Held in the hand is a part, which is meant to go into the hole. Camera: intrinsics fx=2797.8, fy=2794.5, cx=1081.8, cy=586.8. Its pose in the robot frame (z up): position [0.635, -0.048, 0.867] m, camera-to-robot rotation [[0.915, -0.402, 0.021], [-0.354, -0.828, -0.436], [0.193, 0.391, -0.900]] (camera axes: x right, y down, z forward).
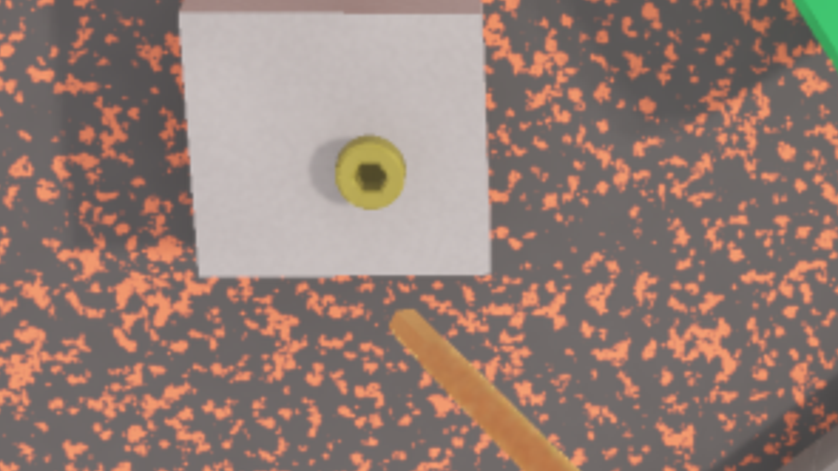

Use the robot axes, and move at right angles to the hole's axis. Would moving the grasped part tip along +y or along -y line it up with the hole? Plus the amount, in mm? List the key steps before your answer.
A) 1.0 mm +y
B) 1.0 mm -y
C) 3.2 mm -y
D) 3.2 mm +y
Move right ≈ -4.6 mm, along [0.84, -0.54, 0.00]
Move farther from the camera ≈ -0.9 mm, along [-0.54, -0.84, 0.00]
y: -4.6 × -0.54 + -0.9 × -0.84 = 3.2 mm
Final answer: D

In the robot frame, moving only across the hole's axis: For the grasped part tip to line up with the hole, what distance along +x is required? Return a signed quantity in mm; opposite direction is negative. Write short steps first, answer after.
Move right ≈ -4.6 mm, along [0.84, -0.54, 0.00]
Move farther from the camera ≈ -0.9 mm, along [-0.54, -0.84, 0.00]
x: -4.6 × 0.84 + -0.9 × -0.54 = -3.4 mm
Final answer: -3.4

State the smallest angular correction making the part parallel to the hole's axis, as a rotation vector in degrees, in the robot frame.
[-6, -16, 0]

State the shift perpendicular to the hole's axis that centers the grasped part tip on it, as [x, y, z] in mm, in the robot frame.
[-3.4, 3.2, 0.0]

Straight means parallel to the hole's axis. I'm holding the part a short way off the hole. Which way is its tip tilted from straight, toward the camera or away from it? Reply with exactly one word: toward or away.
away

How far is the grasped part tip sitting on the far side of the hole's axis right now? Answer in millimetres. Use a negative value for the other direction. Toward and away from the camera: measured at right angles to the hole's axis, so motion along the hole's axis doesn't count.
0.9

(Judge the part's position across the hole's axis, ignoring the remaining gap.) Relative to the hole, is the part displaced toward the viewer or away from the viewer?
Away from the viewer

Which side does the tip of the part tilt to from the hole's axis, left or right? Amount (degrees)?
left, 16 degrees
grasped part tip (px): (405, 323)
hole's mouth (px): (369, 177)
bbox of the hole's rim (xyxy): [353, 163, 385, 192]
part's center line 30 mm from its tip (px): (508, 427)
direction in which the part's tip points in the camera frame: [-0.47, -0.35, 0.81]
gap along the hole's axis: 43.1 mm
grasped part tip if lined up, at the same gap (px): (351, 306)
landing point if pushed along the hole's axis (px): (415, 193)
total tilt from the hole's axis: 17 degrees
